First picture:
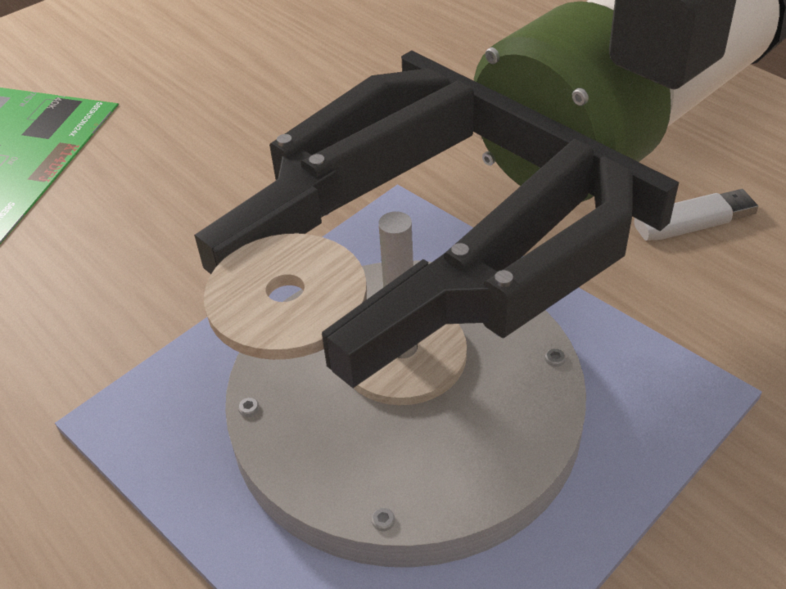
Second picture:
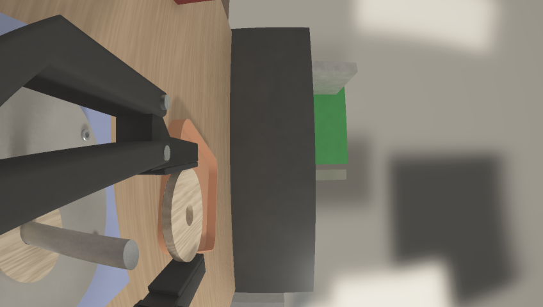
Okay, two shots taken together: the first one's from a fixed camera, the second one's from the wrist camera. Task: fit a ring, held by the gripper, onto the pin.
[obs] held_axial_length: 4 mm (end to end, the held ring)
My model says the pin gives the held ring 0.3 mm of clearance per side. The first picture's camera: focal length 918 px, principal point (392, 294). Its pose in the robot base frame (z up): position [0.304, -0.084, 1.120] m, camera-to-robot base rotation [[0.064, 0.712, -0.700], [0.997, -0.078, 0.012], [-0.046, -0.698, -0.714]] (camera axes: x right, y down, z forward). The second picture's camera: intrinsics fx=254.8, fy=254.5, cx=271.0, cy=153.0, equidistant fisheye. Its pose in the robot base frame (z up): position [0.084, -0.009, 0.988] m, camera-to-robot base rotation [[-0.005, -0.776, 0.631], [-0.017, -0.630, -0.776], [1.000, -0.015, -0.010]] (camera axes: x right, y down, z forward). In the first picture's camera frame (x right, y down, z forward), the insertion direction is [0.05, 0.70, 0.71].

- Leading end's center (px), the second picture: (181, 214)
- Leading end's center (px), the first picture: (287, 299)
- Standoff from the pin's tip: 2 mm
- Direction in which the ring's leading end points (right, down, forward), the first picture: [0.05, 0.70, 0.71]
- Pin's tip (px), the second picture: (131, 254)
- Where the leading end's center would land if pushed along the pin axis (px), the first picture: (287, 303)
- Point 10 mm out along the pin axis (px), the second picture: (159, 258)
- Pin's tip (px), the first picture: (395, 222)
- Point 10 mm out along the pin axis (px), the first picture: (393, 195)

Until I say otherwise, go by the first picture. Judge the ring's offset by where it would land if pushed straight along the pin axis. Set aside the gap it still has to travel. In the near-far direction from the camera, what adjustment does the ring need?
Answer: Move it farther from the camera.

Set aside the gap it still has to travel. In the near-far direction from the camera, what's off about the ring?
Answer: It's too near the camera.
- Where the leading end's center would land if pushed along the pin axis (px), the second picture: (177, 214)

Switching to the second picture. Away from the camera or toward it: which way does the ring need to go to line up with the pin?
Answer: toward

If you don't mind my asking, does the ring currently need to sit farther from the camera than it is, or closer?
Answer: closer
